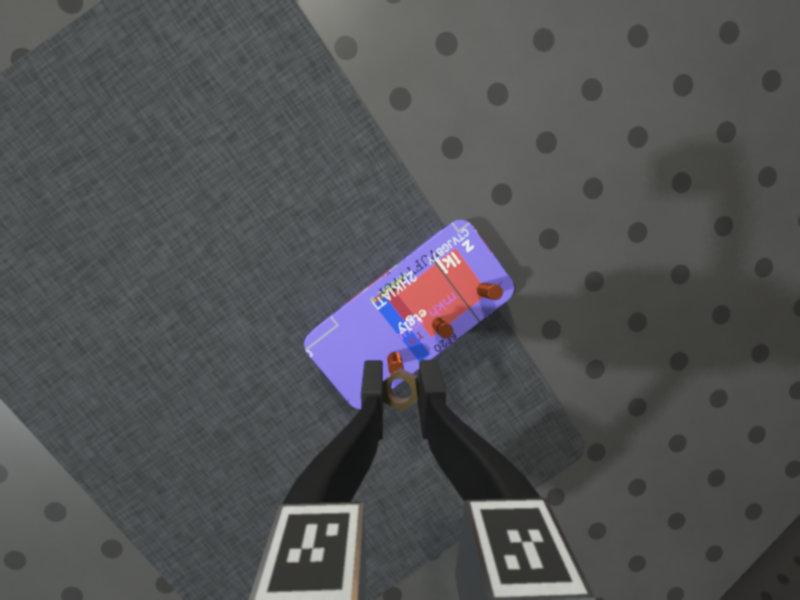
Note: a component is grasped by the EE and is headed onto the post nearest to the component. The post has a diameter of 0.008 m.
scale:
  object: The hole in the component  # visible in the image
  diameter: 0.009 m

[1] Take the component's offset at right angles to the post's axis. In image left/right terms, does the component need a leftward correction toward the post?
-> Yes

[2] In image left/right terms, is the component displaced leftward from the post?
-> No

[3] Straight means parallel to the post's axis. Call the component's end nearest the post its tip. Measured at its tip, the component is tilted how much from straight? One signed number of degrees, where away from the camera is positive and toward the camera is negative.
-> +11.8°

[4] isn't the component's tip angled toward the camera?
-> no

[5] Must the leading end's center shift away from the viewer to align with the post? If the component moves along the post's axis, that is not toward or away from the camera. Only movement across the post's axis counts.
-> yes

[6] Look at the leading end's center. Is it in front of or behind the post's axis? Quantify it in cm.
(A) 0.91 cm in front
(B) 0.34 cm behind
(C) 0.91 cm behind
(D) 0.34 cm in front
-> D

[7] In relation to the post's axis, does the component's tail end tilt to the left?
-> yes

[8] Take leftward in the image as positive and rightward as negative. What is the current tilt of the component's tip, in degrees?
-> -13.5°
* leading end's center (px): [402, 386]
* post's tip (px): [396, 369]
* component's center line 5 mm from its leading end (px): [400, 390]
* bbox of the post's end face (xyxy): [388, 361, 403, 376]
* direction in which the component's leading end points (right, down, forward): [0.21, 0.06, 0.98]
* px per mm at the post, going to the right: 2.0
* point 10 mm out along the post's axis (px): [397, 376]
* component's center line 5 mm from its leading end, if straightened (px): [403, 392]
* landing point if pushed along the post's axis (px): [397, 362]
